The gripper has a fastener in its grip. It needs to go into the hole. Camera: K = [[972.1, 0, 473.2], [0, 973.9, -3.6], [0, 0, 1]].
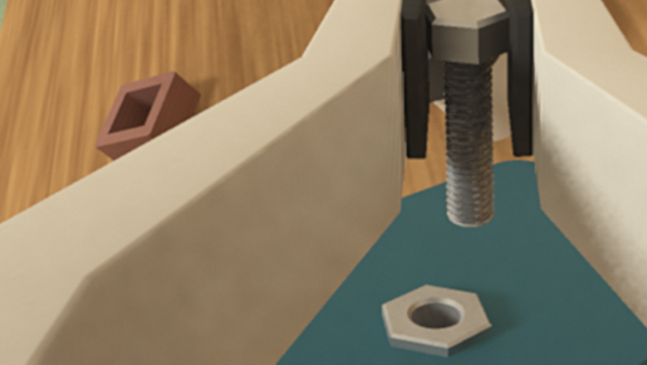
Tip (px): [470, 215]
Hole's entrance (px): [436, 312]
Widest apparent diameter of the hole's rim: 50 px
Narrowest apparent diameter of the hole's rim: 27 px
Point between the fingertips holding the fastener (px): [467, 37]
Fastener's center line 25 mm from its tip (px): [467, 29]
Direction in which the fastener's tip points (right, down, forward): [0.02, 0.94, 0.34]

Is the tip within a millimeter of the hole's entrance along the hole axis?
No
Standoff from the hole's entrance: 18.9 mm
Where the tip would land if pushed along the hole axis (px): [468, 349]

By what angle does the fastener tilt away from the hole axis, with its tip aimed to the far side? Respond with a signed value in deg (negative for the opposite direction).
6

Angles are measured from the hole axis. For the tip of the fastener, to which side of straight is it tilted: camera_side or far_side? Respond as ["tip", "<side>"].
["tip", "far_side"]

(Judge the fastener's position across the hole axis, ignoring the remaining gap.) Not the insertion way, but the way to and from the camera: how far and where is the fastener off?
8.6 mm too close to the camera

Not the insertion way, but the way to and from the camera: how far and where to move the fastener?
8.6 mm farther from the camera

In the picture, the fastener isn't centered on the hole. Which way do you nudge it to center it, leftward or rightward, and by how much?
Leftward, 4.4 mm

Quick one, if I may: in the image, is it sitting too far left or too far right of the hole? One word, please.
right

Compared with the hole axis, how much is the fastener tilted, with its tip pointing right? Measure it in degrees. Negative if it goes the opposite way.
2

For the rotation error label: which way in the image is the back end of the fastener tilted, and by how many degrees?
Left, 2°
